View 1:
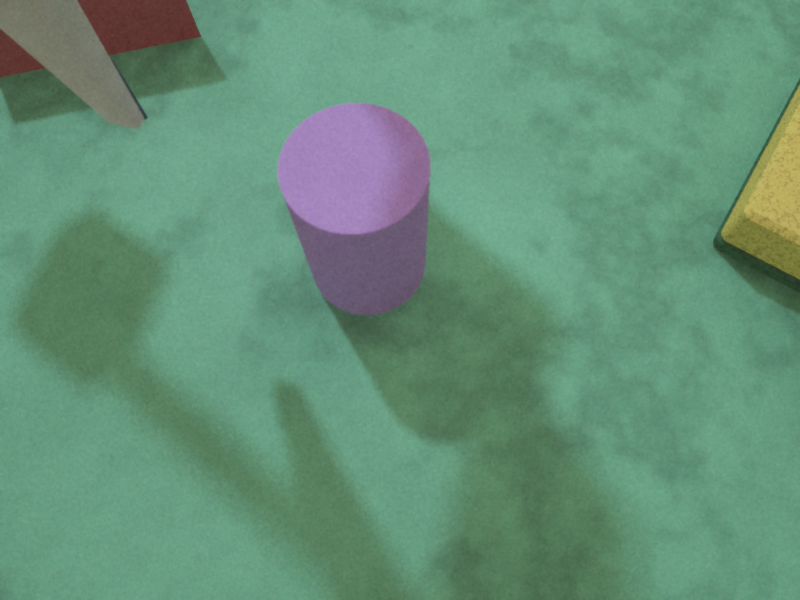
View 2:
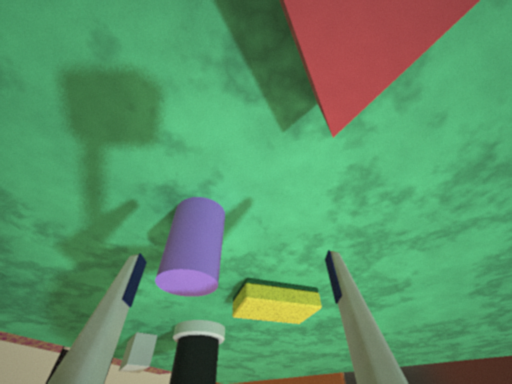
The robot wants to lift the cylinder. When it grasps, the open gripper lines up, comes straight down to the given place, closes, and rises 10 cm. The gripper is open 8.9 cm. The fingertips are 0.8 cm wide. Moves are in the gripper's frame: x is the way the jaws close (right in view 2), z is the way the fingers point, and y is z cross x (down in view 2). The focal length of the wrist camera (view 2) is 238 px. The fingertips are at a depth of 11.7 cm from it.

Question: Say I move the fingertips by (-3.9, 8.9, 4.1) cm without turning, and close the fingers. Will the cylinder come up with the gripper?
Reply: No

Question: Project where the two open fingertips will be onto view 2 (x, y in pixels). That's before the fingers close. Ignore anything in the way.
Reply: (149, 269) and (251, 268)
